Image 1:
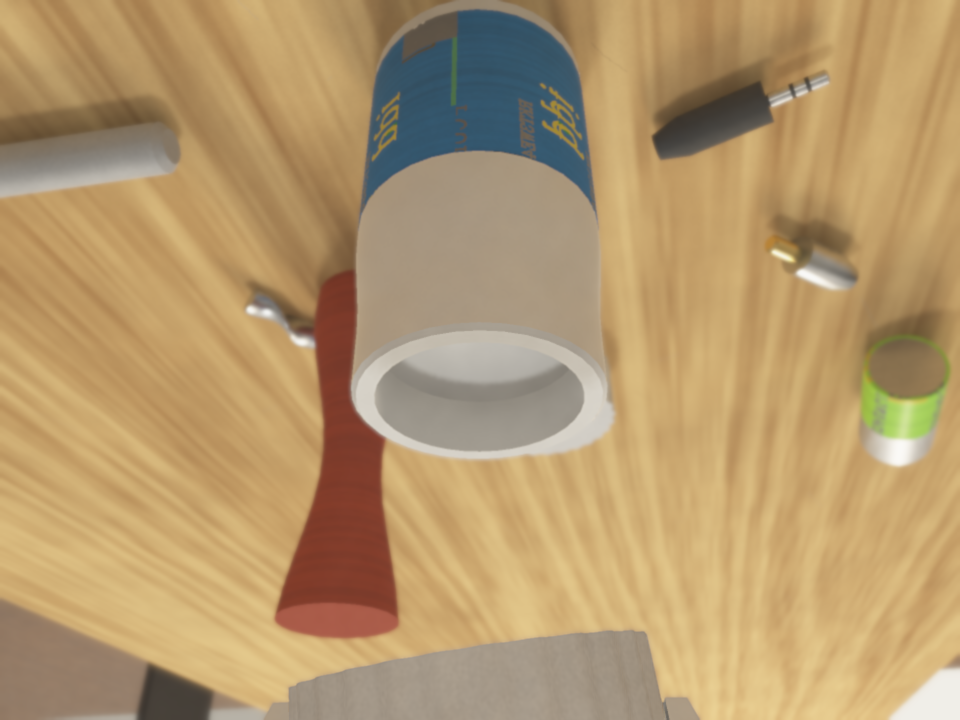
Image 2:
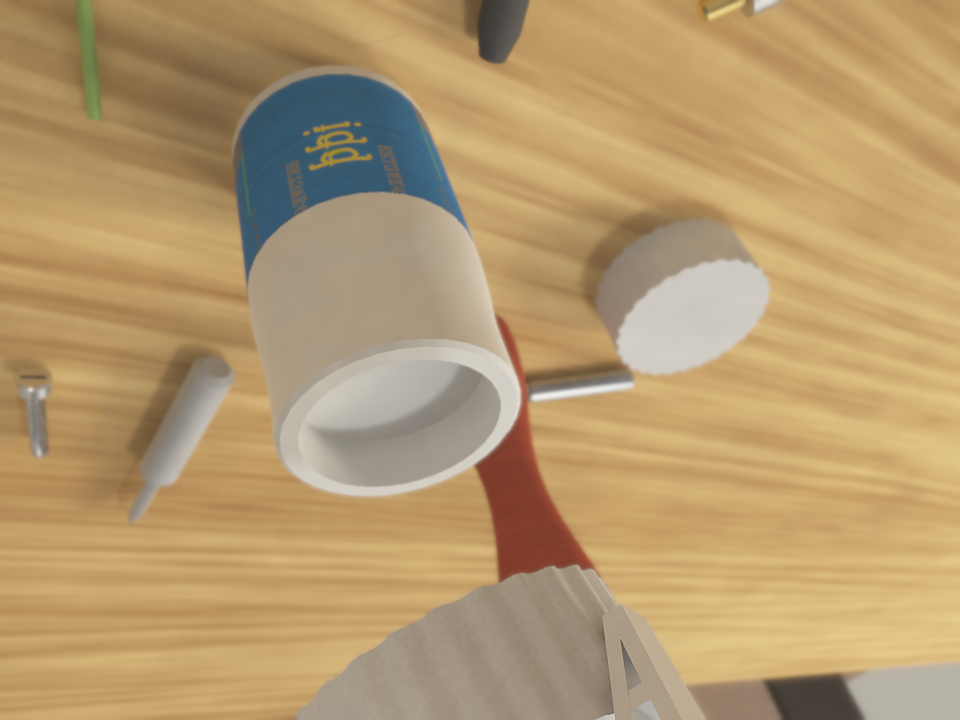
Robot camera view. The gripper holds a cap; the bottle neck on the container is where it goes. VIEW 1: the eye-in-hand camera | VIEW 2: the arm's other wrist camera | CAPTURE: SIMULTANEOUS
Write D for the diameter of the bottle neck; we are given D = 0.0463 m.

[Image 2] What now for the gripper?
Tilt the cap's rear end 12° to the left, pivoting on its leading end. Move the cap 1.6 mm to the right and 0.7 mm toward the viewer. Then guide it straight on.
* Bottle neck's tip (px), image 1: [479, 403]
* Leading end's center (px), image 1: [470, 663]
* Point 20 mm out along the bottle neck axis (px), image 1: [480, 505]
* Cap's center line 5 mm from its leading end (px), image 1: [475, 699]
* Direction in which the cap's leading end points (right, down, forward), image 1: [-0.14, -0.90, 0.42]
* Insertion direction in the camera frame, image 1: [-0.01, -0.83, 0.56]
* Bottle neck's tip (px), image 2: [402, 428]
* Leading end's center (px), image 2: [453, 672]
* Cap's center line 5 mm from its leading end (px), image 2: [468, 703]
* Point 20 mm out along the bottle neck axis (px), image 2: [426, 521]
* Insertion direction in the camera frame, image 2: [-0.26, -0.74, 0.62]
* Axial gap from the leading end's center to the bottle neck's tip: 45.4 mm
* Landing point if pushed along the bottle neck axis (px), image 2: [395, 432]
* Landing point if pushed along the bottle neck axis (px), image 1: [470, 401]
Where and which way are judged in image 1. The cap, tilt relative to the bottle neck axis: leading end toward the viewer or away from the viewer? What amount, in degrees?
9° toward
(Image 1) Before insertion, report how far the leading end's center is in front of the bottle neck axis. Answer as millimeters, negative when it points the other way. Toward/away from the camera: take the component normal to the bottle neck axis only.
0.6
